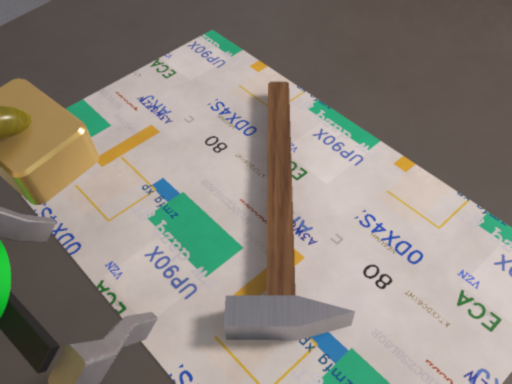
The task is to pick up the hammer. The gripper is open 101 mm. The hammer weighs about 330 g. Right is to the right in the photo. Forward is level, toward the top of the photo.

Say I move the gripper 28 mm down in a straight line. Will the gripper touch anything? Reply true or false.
false
